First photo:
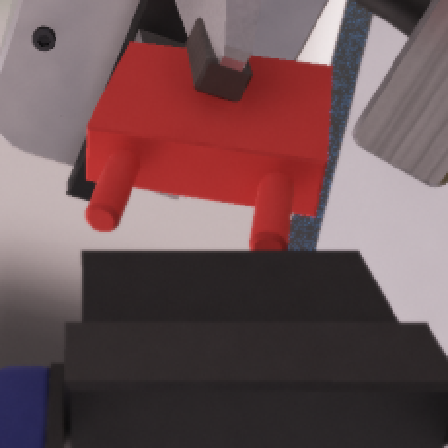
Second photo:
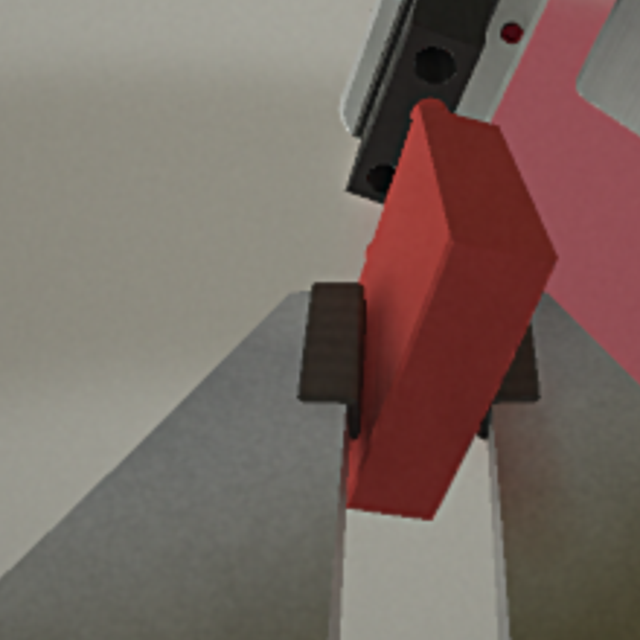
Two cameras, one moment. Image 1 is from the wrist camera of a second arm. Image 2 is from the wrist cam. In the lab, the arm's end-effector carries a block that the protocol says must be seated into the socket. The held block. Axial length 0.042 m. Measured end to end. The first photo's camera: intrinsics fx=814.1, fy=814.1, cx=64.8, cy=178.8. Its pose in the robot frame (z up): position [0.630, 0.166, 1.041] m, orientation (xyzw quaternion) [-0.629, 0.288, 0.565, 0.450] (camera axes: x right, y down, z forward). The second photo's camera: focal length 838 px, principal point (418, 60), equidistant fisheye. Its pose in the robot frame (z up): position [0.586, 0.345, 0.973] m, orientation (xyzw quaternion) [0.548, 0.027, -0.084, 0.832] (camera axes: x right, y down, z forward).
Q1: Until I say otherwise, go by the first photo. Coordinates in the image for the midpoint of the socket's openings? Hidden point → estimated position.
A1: (215, 285)
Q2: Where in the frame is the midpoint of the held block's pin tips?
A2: (182, 234)
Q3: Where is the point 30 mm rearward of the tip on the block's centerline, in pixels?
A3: (215, 113)
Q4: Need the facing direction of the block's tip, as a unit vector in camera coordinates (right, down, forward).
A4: [-0.28, 0.55, -0.78]
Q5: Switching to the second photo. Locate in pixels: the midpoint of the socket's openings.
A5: (409, 126)
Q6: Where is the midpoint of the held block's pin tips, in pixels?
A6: (405, 184)
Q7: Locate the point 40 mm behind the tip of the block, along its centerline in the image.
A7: (438, 386)
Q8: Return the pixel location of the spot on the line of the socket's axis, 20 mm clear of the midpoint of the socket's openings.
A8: (385, 223)
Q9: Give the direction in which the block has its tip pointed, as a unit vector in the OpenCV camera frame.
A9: [-0.09, -0.31, 0.95]
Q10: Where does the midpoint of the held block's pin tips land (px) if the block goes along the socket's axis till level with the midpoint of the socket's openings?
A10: (413, 146)
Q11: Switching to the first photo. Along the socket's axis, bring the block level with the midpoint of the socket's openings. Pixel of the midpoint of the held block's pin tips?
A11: (190, 273)
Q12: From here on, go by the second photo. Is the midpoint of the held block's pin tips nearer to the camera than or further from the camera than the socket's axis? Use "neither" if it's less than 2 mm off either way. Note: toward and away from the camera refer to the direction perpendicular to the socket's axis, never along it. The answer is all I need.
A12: further
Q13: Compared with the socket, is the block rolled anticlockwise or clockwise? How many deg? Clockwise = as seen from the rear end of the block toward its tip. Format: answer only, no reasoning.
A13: anticlockwise, 1°
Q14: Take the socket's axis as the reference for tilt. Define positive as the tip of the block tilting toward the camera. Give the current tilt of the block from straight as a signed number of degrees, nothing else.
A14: -14
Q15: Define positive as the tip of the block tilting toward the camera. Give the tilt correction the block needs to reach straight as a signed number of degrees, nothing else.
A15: 14
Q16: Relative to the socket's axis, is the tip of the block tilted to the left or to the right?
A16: left
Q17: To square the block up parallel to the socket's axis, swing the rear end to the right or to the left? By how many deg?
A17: left, 10°
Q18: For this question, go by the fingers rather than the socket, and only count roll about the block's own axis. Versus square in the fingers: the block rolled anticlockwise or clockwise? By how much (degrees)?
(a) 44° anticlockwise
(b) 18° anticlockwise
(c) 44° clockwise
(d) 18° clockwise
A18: d
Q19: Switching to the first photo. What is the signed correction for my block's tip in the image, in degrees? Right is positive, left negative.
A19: 17°
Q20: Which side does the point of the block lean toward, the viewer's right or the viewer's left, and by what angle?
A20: The viewer's left, 17°
